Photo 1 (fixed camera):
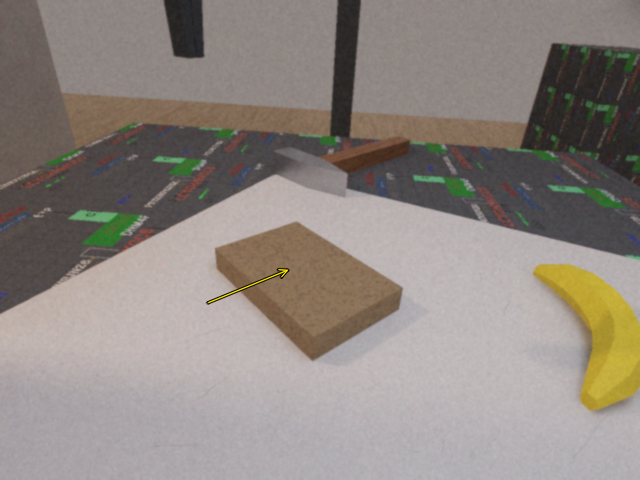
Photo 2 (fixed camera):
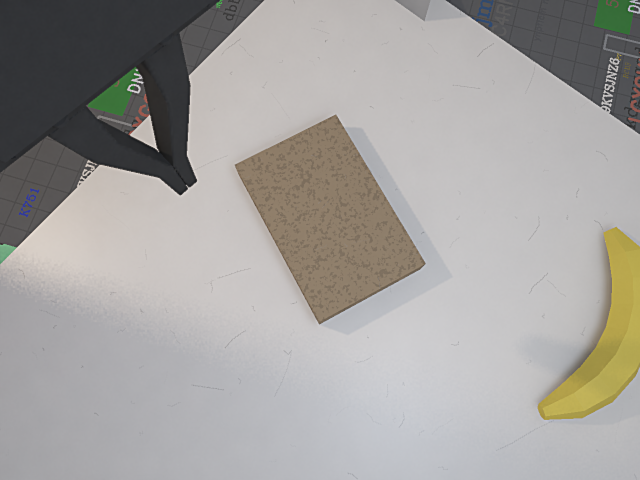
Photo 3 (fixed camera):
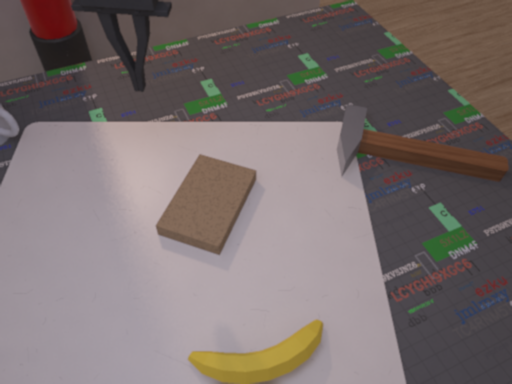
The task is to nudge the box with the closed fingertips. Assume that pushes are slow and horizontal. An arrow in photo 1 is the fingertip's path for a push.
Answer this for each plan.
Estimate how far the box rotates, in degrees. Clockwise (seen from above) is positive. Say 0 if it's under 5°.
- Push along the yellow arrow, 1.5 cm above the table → 9
